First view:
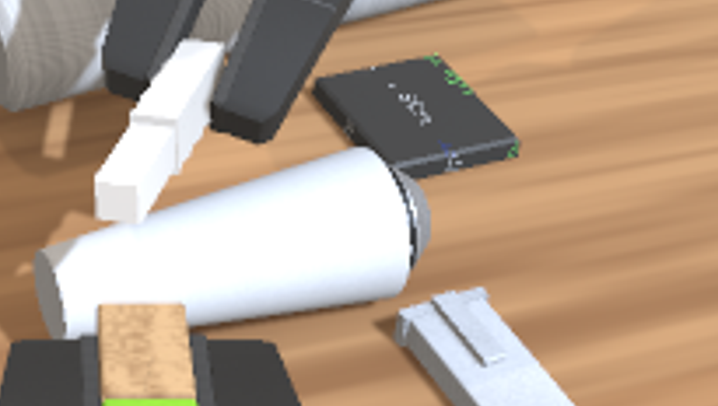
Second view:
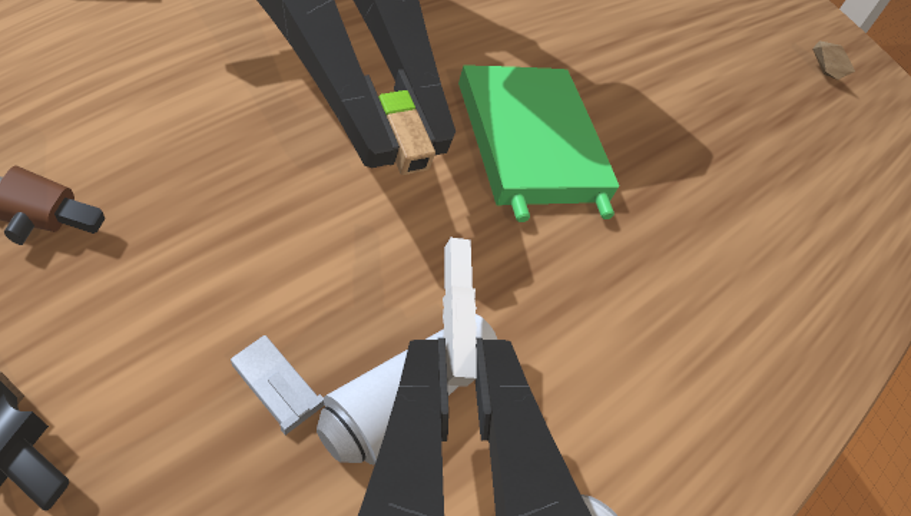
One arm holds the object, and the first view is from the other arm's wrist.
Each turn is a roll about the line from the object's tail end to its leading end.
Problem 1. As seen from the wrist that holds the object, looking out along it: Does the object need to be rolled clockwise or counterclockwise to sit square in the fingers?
counterclockwise
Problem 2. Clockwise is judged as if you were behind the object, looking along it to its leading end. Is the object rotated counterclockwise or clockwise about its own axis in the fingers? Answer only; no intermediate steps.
clockwise
